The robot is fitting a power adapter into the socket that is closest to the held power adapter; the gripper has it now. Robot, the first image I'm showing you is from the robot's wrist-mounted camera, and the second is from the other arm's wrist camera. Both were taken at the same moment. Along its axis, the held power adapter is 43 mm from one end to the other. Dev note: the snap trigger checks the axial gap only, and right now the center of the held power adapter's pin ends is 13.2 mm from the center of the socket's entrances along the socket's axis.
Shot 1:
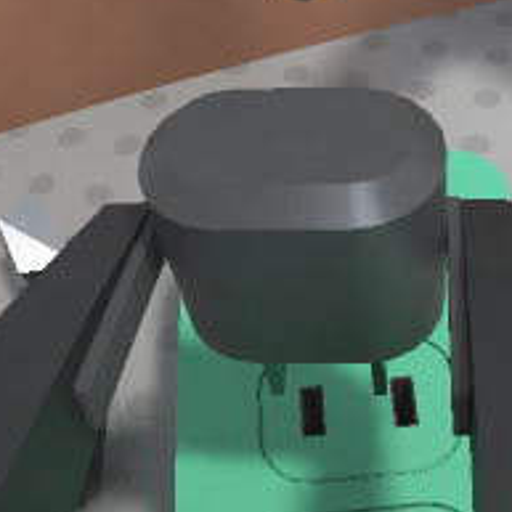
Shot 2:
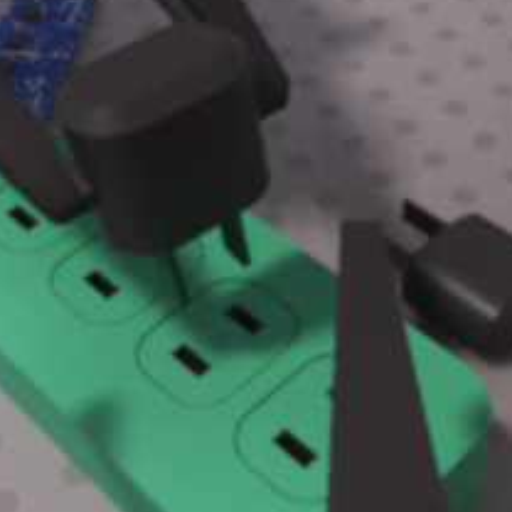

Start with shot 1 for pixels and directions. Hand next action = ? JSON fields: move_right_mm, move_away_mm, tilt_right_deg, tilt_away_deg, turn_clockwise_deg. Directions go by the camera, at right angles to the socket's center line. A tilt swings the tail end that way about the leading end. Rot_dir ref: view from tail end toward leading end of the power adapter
{"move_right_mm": 2.9, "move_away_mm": 2.5, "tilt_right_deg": 0, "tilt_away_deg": 2, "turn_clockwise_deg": -7}
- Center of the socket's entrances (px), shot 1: [358, 406]
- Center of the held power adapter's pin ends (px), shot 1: [330, 375]
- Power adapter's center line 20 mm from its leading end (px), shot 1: [313, 284]
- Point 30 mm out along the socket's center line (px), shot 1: [338, 274]
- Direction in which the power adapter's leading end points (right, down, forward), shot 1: [0.00, 0.65, 0.76]
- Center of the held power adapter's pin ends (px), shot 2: [208, 275]
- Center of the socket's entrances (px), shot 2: [218, 339]
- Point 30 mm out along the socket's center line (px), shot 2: [188, 223]
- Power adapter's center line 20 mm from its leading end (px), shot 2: [183, 189]
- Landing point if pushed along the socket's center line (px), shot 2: [219, 322]
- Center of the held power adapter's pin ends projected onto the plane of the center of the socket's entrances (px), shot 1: [340, 424]
